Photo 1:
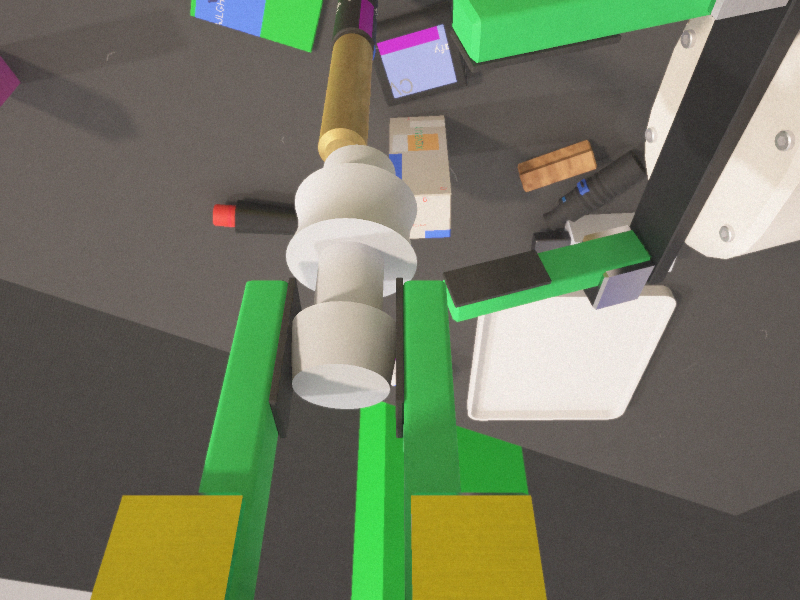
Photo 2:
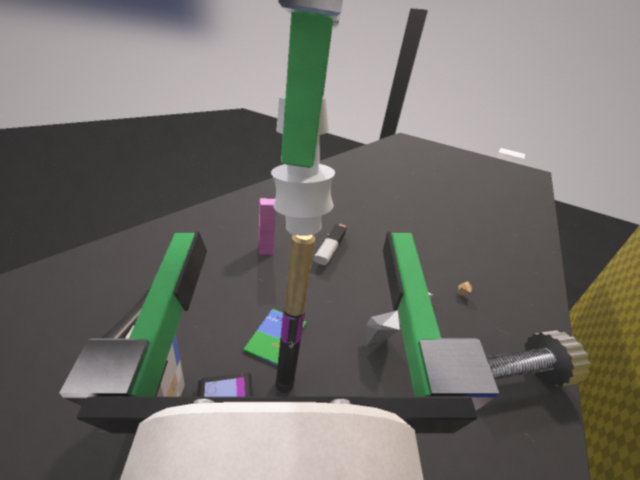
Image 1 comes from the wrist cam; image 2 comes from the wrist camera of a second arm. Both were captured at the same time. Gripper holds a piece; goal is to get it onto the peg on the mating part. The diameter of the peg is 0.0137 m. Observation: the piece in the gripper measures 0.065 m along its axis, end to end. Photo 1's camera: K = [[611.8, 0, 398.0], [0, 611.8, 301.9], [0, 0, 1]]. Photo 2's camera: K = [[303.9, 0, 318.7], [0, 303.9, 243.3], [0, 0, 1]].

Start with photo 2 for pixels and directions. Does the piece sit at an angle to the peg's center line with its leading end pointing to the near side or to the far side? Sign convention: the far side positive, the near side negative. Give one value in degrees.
-1.4
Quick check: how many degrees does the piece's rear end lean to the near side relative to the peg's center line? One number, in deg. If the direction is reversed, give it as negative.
-1.4
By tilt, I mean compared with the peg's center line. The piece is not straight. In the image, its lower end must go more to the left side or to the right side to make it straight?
left
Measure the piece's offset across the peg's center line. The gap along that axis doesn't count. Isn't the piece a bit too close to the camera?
Yes
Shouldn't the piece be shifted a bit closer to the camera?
No
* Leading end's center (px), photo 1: (359, 172)
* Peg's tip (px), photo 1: (342, 153)
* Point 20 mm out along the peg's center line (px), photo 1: (337, 199)
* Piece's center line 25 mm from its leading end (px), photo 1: (353, 242)
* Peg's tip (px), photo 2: (303, 234)
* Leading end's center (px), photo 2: (303, 227)
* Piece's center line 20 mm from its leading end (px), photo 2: (303, 193)
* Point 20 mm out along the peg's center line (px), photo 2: (307, 203)
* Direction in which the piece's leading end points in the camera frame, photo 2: [-0.02, 0.85, 0.52]
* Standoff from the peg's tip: 7.8 mm
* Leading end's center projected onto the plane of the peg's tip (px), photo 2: (302, 239)
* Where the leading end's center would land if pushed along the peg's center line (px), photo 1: (360, 155)
